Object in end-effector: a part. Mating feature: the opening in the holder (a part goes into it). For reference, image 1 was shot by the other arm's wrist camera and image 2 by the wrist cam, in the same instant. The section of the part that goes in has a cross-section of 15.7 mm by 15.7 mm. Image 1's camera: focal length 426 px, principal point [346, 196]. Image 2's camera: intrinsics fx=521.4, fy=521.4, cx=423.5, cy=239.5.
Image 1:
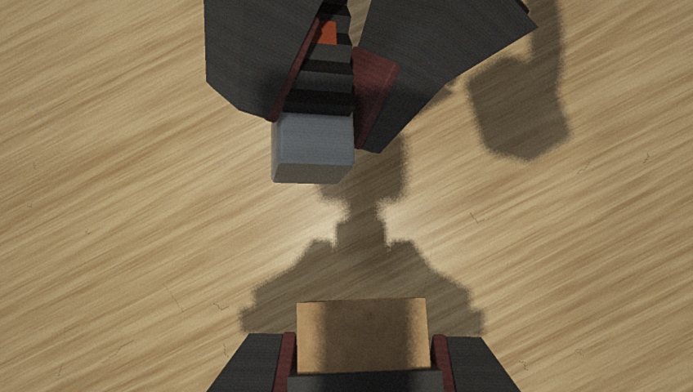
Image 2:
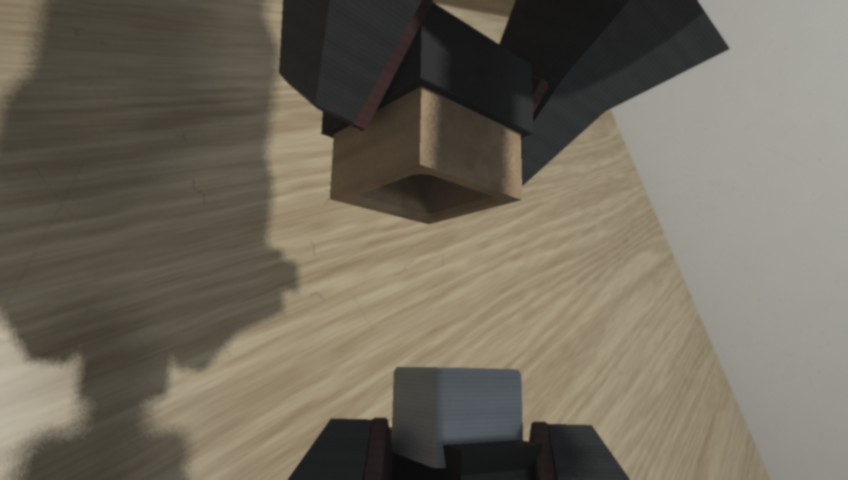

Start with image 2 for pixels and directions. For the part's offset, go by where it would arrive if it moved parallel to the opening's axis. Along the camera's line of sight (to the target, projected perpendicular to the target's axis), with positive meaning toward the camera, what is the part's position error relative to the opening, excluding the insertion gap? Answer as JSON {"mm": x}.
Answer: {"mm": -7.4}
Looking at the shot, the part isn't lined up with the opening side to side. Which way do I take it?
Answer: Left
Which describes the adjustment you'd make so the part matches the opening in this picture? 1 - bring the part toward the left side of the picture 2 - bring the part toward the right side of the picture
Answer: 1
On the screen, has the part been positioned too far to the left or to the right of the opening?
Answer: It has been positioned too far to the right.
